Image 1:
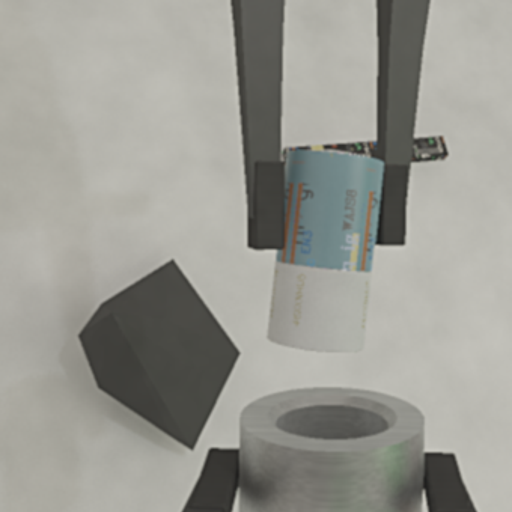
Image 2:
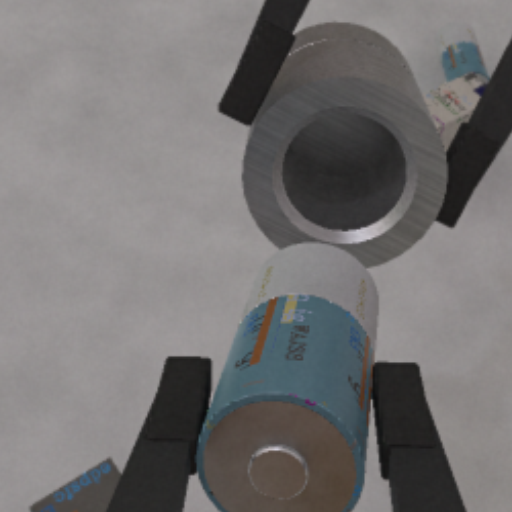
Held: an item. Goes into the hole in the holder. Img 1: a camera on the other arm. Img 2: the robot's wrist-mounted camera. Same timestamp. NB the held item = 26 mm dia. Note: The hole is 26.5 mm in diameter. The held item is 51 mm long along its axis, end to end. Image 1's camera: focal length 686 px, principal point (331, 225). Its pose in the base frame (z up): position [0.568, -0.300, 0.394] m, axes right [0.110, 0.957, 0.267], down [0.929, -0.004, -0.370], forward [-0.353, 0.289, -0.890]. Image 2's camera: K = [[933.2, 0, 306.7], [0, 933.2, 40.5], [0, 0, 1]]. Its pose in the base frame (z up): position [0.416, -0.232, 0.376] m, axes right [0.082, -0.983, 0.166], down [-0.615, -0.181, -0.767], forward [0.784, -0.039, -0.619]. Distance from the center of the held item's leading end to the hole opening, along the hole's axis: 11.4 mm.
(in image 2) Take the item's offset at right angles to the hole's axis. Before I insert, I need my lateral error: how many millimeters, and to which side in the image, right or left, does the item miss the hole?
7.5 mm, left

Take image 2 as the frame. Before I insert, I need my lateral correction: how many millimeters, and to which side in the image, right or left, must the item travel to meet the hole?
7.5 mm, right

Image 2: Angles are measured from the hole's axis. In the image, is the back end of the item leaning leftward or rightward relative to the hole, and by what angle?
Leftward, 6.8°

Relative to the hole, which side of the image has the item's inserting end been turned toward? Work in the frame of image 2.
Right

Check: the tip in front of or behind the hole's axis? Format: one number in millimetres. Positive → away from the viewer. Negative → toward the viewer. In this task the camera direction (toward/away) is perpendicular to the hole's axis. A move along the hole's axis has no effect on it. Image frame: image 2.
21.9

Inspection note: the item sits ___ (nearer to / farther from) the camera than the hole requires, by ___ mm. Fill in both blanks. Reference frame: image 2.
Farther from, 21.9 mm

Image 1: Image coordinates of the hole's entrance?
(332, 415)

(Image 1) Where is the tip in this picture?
(315, 343)

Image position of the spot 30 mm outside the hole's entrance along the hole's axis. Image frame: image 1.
(334, 288)

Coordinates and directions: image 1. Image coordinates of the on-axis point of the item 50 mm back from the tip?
(335, 157)

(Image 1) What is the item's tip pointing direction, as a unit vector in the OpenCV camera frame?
[-0.11, 0.99, -0.01]

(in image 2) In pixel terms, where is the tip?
(315, 300)

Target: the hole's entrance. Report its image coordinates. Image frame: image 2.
(344, 176)

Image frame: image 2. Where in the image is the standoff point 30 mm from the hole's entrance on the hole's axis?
(351, 236)

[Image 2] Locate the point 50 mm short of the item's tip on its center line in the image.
(279, 468)

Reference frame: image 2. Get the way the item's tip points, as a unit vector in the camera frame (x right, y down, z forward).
[0.12, -0.24, 0.96]

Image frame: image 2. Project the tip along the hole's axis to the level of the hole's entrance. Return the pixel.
(314, 274)

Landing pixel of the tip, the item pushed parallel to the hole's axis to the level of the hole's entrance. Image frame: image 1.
(314, 385)

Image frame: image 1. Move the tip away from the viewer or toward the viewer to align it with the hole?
Toward
